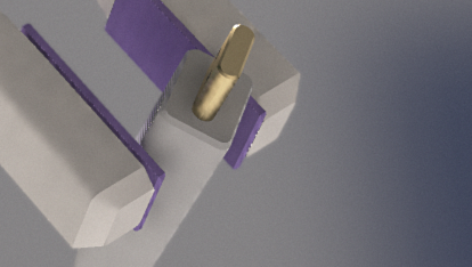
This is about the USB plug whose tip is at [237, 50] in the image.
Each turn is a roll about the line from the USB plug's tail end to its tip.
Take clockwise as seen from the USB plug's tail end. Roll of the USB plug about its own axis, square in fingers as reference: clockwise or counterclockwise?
Clockwise

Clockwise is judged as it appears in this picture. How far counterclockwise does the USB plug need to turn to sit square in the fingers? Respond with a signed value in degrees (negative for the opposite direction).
-29

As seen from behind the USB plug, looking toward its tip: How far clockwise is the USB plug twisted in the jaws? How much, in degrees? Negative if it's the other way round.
+29

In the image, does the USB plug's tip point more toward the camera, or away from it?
Toward

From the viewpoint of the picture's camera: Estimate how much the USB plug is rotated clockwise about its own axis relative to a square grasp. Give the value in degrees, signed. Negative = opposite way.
-29
